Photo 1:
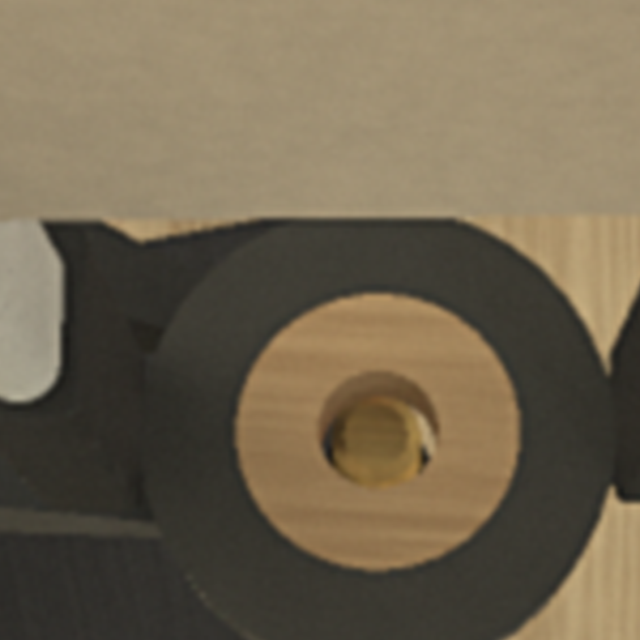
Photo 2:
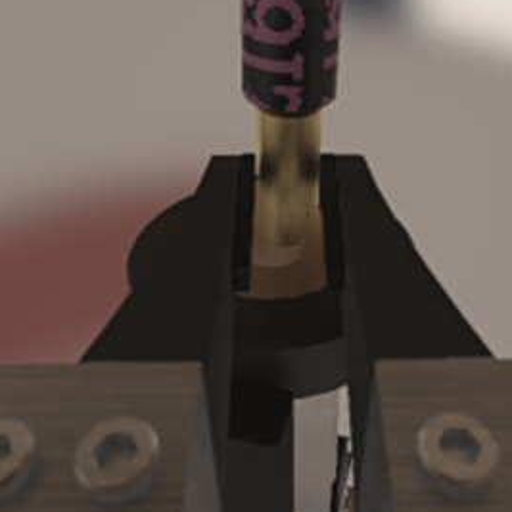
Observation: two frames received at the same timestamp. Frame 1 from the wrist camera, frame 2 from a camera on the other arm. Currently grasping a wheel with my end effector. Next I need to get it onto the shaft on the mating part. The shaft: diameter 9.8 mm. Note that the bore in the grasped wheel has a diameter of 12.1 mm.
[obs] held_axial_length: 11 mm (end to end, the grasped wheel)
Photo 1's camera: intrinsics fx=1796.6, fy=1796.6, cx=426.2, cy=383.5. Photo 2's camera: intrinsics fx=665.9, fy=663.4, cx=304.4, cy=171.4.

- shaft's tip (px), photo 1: [376, 434]
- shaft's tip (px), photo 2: [286, 237]
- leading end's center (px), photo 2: [272, 244]
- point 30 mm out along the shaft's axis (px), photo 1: [374, 368]
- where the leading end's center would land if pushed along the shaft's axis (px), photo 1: [379, 456]
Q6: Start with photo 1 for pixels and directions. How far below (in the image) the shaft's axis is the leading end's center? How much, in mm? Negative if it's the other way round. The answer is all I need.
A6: 2.4
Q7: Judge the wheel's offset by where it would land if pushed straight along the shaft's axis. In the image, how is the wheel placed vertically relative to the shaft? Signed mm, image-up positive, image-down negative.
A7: -2.4 mm
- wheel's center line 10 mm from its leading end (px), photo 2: [274, 292]
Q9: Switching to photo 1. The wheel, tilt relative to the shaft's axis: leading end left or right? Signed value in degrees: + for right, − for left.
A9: 0
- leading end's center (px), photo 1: [378, 452]
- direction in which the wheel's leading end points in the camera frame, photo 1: [-0.02, 0.26, 0.97]
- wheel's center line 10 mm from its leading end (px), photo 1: [378, 430]
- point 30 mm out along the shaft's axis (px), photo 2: [283, 369]
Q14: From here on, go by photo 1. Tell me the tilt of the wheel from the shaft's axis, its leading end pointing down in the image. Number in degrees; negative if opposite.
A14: 2
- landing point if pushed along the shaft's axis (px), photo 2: [272, 234]
